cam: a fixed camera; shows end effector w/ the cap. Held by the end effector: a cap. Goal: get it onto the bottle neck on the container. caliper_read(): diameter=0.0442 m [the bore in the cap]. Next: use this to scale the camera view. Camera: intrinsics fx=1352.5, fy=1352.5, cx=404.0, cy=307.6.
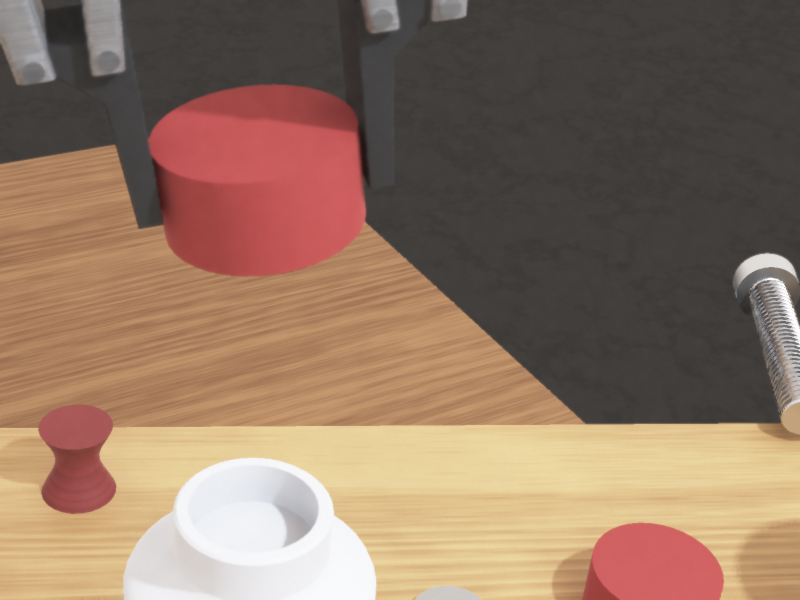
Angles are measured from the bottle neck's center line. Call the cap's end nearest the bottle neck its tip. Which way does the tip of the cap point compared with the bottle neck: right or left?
Right
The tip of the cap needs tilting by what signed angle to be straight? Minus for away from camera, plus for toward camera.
+2°
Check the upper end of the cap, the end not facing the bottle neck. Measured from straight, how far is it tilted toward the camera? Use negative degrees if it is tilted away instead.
2°
